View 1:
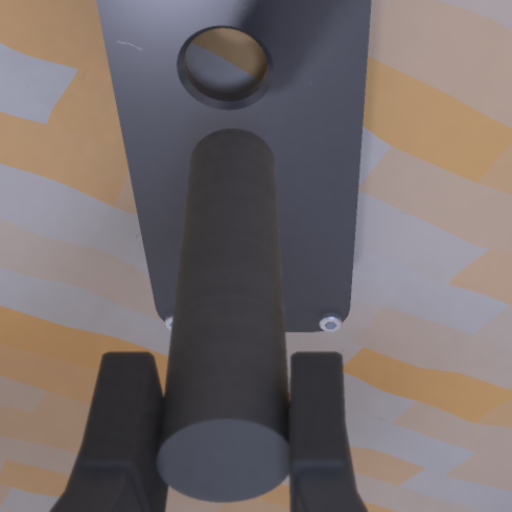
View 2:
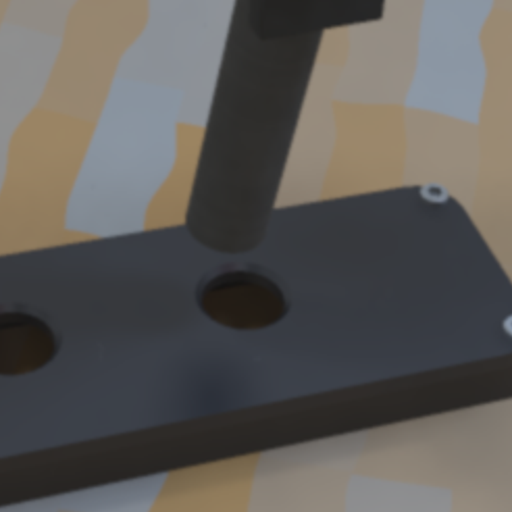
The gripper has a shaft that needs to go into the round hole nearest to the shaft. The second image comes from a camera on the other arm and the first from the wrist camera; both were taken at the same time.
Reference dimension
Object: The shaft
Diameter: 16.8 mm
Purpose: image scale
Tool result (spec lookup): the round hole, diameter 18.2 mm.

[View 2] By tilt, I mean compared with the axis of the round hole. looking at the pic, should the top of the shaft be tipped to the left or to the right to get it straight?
left
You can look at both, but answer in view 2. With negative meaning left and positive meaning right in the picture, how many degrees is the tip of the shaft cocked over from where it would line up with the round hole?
-7°
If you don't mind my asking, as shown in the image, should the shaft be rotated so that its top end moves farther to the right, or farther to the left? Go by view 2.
Its top end should move 7° farther to the left.
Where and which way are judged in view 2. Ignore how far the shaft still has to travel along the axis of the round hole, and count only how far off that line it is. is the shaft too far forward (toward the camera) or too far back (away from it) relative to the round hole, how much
too far forward, 5.3 mm
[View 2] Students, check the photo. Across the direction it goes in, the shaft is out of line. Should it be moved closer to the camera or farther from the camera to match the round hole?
Farther
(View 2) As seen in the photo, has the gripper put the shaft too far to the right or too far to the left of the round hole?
It has put it too far to the left.
